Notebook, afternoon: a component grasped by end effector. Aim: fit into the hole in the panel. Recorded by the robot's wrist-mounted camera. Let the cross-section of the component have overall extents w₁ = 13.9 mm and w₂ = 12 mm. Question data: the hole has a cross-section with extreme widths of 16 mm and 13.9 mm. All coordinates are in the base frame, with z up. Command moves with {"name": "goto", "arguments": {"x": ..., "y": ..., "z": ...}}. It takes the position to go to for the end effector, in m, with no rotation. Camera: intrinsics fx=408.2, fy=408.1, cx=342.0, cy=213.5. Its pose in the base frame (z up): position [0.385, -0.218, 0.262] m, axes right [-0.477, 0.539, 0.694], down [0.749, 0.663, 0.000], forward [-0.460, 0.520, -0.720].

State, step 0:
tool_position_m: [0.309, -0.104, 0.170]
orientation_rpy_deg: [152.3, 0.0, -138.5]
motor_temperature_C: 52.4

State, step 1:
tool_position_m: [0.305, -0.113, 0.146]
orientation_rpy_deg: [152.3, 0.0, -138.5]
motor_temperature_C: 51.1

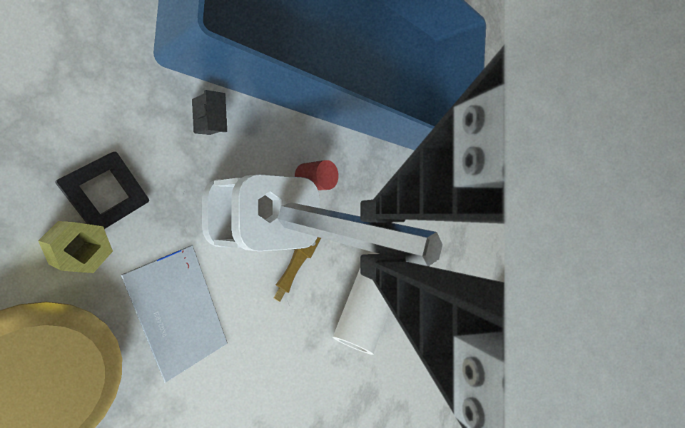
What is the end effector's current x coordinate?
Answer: 0.305 m
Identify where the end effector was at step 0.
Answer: [0.309, -0.104, 0.170]
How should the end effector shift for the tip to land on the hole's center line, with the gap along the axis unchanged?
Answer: {"name": "goto", "arguments": {"x": 0.306, "y": -0.120, "z": 0.146}}
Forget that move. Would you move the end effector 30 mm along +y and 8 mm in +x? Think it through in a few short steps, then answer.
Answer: Now at [0.305, -0.113, 0.146]
Move by [0.008, 0.030, 0.000]
x: 0.305 + 0.008 = 0.313
y: -0.113 + 0.030 = -0.083
z: 0.146 + 0.000 = 0.146
=> {"name": "goto", "arguments": {"x": 0.313, "y": -0.083, "z": 0.146}}
